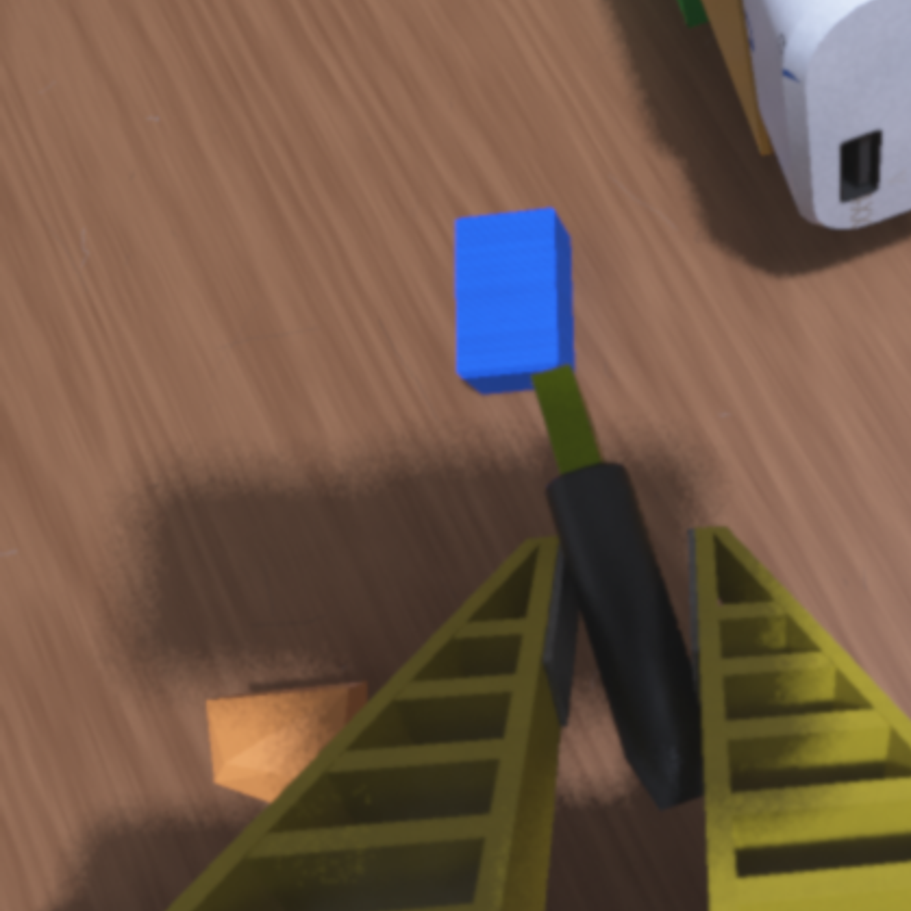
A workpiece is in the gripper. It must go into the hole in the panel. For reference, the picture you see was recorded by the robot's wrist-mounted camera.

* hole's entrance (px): x=860, y=168
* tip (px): x=560, y=390
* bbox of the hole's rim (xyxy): [841, 129, 880, 202]

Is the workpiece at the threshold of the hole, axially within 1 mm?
no
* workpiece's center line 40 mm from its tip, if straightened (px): x=667, y=732
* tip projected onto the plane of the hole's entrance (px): x=512, y=238

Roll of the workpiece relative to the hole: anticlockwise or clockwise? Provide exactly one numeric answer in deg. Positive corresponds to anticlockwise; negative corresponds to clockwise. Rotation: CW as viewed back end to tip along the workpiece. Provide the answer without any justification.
-8.1

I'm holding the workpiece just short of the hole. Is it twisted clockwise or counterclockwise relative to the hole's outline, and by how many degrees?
Clockwise, 8.1 degrees.

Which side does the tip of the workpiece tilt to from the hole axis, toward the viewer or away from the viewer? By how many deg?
0.0°

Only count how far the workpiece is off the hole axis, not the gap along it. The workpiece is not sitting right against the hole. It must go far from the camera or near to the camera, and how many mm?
Far from the camera, by 12.0 mm.

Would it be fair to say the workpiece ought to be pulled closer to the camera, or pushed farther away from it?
pushed

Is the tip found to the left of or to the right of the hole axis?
left

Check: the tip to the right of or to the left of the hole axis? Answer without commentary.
left

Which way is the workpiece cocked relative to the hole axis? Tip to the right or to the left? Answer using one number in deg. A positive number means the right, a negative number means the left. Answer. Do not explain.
0.0
